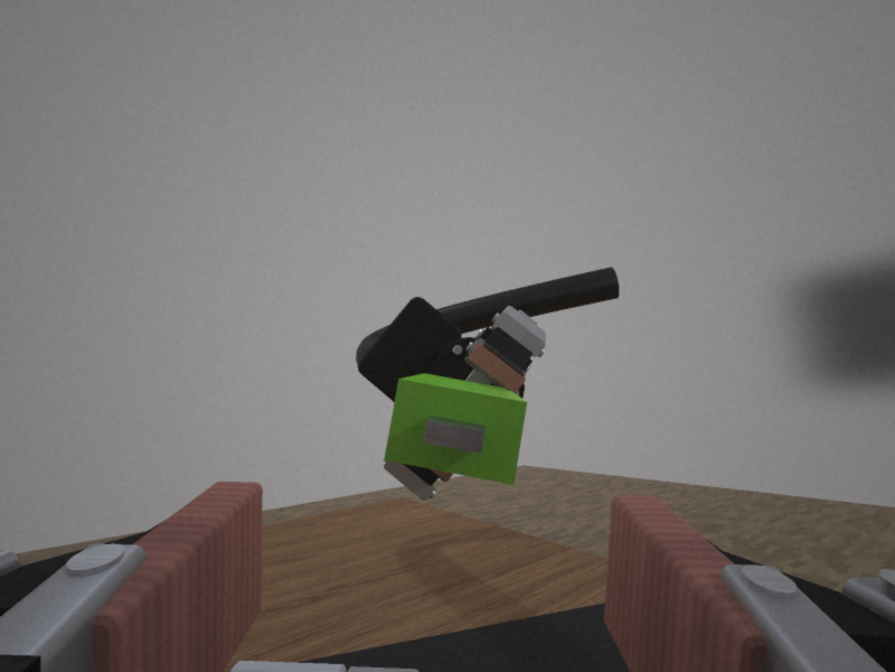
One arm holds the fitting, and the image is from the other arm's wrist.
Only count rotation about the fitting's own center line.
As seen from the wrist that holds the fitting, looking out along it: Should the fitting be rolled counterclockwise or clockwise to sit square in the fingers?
counterclockwise

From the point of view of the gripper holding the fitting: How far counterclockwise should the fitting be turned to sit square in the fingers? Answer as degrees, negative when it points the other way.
+27.9

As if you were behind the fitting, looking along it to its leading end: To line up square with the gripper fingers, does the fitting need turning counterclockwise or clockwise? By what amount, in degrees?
27.9° counterclockwise

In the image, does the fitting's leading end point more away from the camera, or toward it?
toward
